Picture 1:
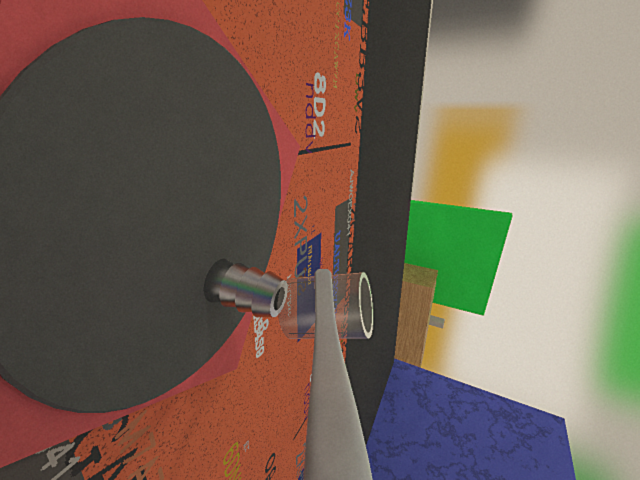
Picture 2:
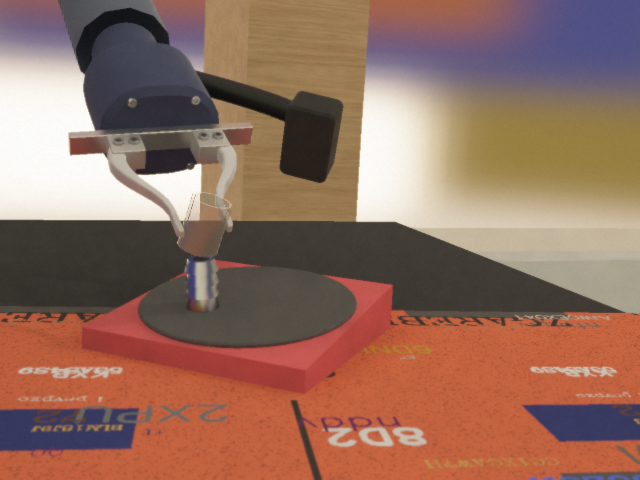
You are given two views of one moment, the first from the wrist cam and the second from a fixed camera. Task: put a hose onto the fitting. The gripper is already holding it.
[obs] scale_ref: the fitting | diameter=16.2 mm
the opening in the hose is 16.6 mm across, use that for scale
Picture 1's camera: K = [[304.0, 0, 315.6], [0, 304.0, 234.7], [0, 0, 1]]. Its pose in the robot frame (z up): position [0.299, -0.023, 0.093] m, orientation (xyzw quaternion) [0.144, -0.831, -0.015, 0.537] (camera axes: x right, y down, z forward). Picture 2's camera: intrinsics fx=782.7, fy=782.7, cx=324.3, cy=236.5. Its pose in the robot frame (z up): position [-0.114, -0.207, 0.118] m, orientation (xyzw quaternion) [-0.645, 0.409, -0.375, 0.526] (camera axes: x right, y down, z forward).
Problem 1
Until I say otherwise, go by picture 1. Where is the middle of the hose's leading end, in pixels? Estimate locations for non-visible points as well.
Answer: (290, 307)
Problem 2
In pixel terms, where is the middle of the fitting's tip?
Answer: (279, 298)
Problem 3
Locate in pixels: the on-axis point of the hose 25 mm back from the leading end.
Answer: (364, 304)
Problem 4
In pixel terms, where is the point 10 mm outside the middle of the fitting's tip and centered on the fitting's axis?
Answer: (306, 306)
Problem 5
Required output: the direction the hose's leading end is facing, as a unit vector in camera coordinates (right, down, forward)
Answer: [-0.94, 0.12, 0.33]
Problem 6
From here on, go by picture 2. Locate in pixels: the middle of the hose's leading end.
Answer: (197, 248)
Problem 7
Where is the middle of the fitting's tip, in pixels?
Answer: (201, 258)
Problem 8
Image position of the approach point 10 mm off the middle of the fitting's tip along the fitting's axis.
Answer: (200, 238)
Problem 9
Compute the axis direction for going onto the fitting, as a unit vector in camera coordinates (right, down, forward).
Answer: [-0.01, 0.96, 0.28]
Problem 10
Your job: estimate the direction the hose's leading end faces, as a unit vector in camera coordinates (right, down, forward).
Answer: [-0.33, 0.90, 0.30]
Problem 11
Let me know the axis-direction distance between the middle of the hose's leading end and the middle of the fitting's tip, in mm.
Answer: 4.8 mm
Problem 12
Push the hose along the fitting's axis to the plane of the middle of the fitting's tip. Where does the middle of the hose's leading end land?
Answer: (197, 258)
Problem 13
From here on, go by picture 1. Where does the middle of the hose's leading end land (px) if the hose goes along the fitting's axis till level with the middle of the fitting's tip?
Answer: (278, 304)
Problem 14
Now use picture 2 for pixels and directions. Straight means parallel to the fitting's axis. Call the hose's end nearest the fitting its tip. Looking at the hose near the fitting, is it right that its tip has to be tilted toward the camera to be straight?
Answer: Yes
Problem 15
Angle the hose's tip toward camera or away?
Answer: toward
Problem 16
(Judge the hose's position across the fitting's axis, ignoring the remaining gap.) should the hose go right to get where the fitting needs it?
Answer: yes
